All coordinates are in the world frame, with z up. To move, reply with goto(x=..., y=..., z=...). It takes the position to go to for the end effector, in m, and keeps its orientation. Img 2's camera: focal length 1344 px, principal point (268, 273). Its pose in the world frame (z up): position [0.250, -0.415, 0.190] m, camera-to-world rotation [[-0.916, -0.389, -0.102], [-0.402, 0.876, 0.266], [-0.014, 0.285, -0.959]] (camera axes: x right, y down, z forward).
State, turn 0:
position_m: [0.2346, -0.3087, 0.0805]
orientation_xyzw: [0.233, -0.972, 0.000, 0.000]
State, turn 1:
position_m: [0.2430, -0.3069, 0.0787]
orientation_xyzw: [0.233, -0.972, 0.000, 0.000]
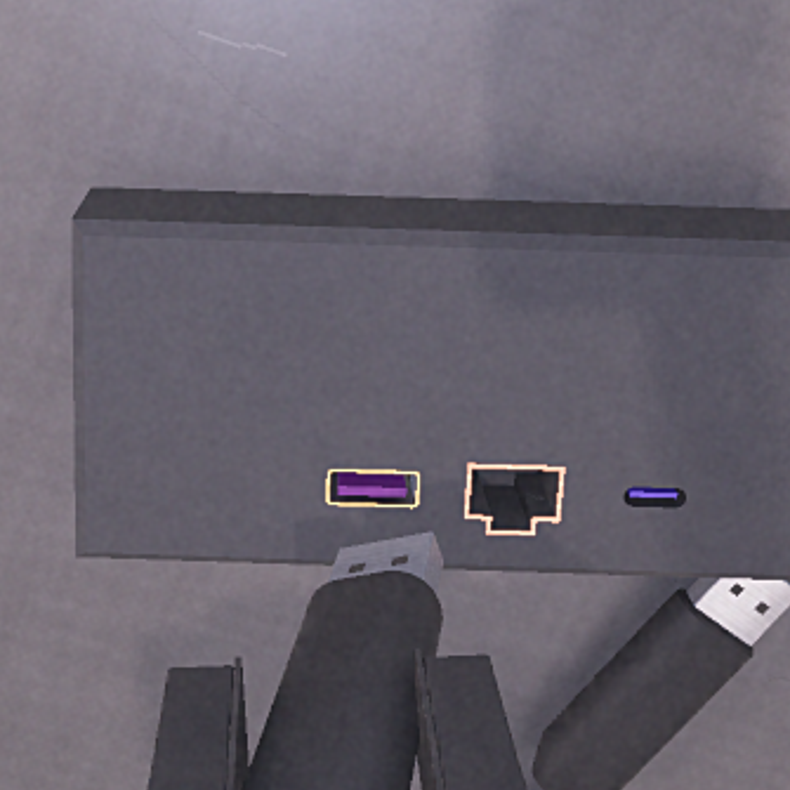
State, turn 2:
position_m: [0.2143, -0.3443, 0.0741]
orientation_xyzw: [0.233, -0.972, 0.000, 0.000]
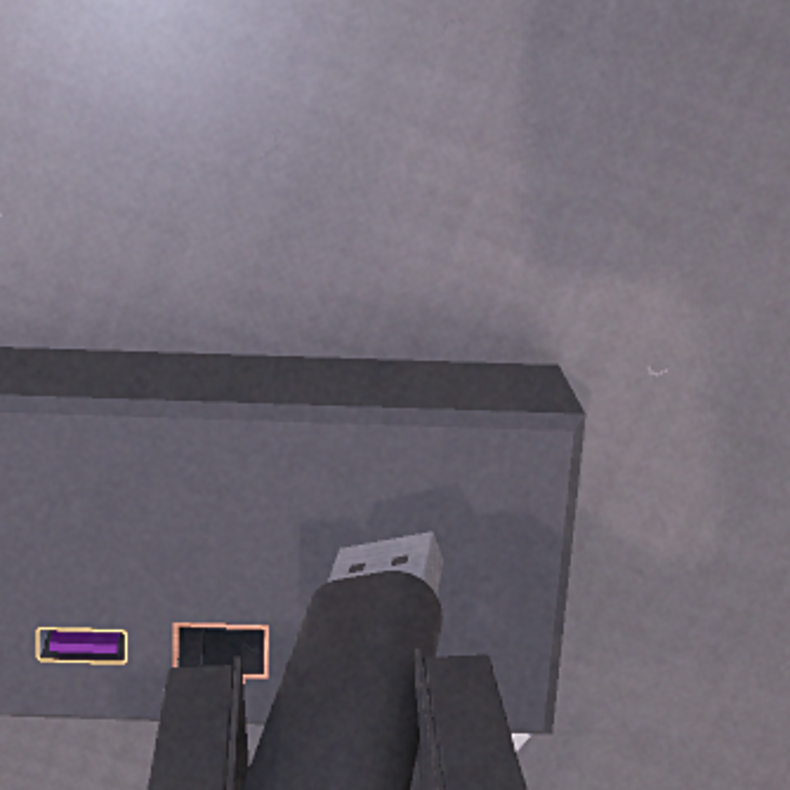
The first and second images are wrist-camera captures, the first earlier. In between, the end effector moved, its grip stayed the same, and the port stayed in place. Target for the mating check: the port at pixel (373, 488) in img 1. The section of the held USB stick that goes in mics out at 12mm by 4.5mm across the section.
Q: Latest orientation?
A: [0.233, -0.972, 0.000, 0.000]
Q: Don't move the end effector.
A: goto(x=0.2143, y=-0.3443, z=0.0741)
